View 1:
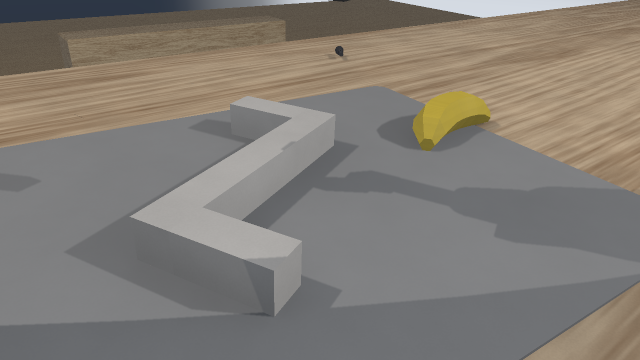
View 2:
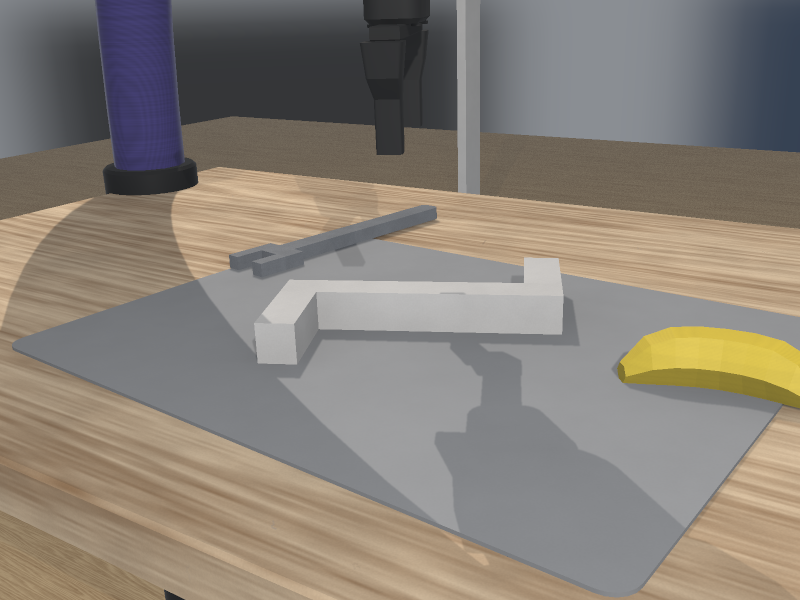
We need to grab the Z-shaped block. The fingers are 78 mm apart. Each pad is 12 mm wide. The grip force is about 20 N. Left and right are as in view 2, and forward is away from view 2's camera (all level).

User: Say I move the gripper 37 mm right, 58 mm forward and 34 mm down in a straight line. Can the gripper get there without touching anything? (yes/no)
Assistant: yes
